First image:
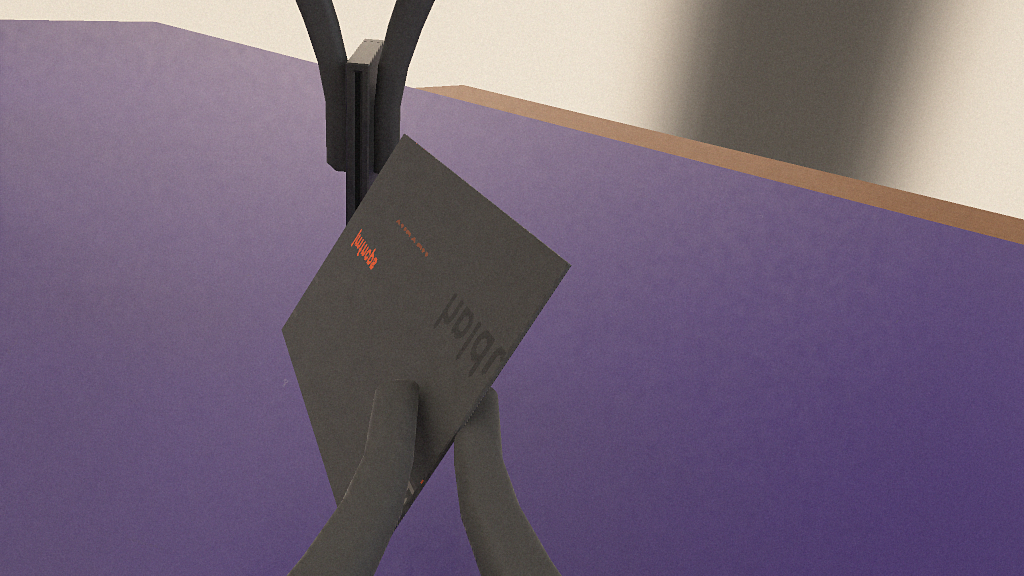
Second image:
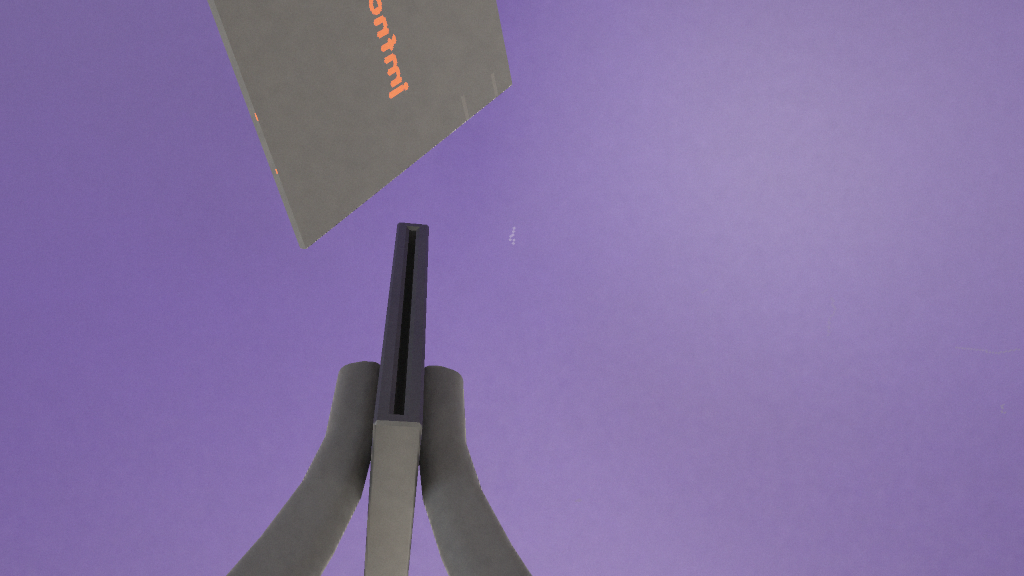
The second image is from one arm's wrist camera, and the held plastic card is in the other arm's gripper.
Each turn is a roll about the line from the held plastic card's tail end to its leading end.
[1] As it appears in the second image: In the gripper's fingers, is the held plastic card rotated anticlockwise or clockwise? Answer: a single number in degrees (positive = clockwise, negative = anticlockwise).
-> +31
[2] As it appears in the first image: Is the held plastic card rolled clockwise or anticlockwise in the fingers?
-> Clockwise
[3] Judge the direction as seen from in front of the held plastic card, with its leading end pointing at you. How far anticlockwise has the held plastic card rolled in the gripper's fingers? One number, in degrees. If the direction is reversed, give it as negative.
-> +31
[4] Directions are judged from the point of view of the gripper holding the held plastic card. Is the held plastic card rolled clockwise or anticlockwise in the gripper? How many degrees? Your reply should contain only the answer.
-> Clockwise, 31°
